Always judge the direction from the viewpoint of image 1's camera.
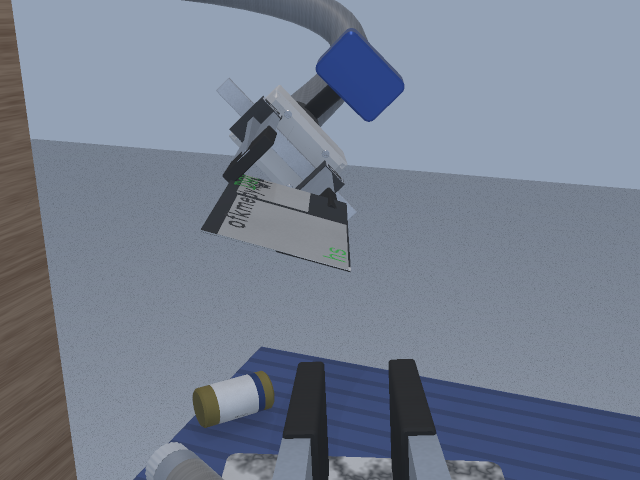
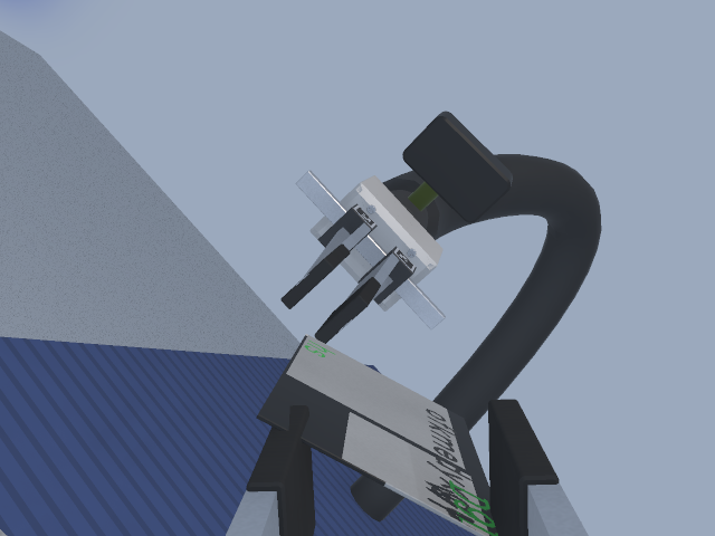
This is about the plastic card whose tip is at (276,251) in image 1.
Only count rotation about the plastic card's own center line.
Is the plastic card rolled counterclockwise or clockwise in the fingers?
counterclockwise

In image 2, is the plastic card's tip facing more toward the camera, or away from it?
away
